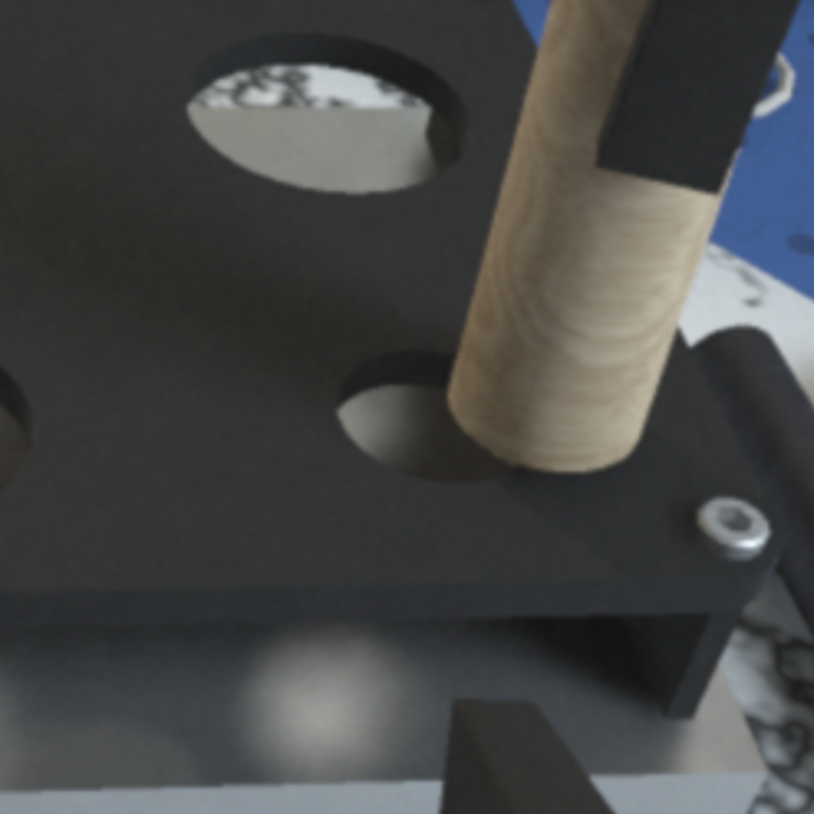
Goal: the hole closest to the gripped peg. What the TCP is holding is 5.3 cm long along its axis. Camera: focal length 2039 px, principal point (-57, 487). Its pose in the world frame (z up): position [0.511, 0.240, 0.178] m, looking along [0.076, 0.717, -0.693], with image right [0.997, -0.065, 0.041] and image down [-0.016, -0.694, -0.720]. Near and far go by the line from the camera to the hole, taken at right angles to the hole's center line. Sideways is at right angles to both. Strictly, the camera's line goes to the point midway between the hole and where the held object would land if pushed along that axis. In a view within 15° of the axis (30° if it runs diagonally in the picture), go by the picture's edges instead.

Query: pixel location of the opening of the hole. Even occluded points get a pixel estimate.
(437, 414)

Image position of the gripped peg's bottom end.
(538, 425)

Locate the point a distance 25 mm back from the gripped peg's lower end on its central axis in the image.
(604, 210)

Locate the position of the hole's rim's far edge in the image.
(456, 355)

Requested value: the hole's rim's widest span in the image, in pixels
204 px

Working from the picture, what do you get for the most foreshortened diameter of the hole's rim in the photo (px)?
127 px

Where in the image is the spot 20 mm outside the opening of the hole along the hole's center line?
(482, 252)

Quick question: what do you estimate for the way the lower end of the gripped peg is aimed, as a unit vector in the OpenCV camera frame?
[-0.04, 0.75, 0.66]

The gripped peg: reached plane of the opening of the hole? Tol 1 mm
Yes

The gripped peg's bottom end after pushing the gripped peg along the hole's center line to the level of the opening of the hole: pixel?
(536, 431)

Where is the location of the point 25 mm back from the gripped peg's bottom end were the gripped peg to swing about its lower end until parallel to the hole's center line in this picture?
(606, 218)

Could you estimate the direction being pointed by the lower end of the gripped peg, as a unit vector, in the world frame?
[-0.01, -0.05, -1.00]

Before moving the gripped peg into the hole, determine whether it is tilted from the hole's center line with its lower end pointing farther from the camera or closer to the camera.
Closer

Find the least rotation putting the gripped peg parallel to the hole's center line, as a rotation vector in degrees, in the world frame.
[3, 0, 0]

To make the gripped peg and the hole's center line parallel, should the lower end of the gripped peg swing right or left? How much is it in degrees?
Left, 1 degree

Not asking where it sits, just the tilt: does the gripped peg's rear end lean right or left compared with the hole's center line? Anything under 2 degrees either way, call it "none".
none

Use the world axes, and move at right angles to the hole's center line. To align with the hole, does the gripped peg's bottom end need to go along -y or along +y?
+y
